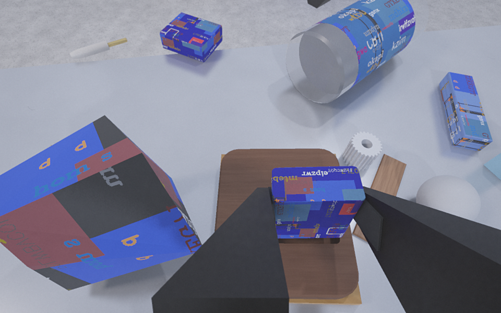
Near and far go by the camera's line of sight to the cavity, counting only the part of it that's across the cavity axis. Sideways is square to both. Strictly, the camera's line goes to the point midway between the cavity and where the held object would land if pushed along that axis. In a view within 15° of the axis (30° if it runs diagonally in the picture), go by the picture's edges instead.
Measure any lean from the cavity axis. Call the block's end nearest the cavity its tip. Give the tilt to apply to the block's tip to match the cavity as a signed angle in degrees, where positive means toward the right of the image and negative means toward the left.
-2°
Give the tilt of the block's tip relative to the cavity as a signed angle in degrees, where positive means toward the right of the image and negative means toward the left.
+2°
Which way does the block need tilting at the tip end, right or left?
Left
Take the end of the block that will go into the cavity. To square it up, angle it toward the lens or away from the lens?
Away from the lens
